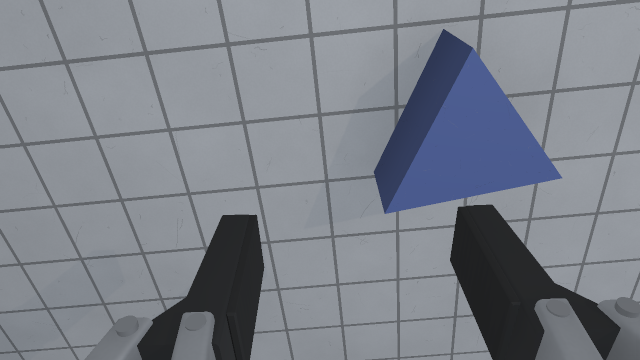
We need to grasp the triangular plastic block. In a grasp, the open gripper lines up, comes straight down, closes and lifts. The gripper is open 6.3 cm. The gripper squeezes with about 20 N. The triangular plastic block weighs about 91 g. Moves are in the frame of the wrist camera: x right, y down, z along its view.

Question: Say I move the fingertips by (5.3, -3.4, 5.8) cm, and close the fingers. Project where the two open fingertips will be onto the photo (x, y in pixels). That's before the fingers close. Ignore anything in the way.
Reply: (392, 151) and (527, 145)

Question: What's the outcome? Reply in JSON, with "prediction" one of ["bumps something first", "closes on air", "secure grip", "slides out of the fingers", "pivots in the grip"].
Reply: {"prediction": "bumps something first"}
